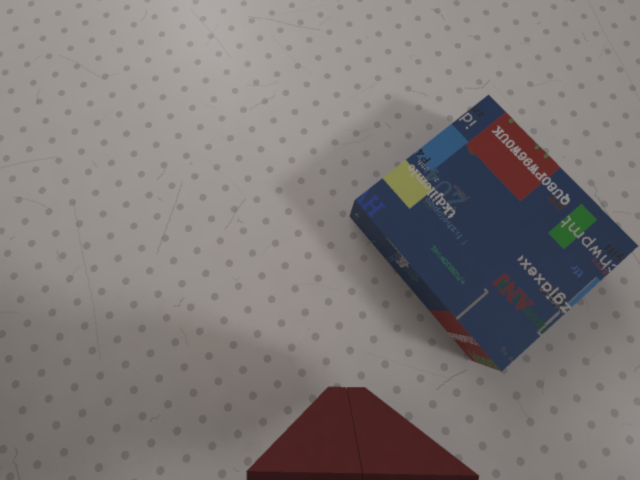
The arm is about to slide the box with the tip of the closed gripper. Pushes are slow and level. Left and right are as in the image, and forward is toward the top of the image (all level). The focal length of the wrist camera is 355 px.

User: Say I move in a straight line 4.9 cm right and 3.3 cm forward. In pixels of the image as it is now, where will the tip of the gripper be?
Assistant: (478, 307)

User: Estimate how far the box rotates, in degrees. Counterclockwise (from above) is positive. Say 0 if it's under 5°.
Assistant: 16
